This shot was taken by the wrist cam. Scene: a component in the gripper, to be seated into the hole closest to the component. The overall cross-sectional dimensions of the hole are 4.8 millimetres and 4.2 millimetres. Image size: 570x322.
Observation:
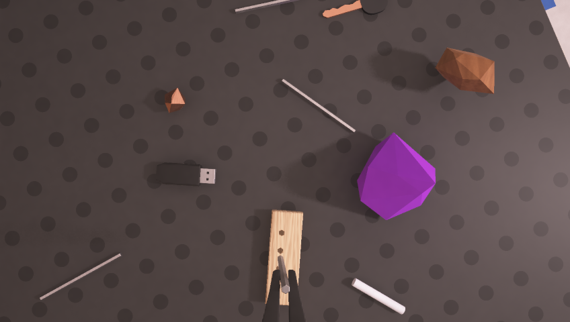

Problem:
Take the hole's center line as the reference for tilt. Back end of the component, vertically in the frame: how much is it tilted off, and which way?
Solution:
4°, up

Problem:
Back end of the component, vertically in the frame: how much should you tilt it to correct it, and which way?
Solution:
4°, down

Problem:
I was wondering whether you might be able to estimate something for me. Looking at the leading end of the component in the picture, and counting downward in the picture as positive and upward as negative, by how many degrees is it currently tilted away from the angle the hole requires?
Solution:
+4°

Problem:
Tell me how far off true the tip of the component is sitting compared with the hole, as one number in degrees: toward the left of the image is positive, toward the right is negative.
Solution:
2°

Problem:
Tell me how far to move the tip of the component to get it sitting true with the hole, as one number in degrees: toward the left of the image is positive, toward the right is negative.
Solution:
-2°

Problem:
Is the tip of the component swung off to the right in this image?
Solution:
No.

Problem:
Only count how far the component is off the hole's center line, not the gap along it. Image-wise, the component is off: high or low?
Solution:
Low
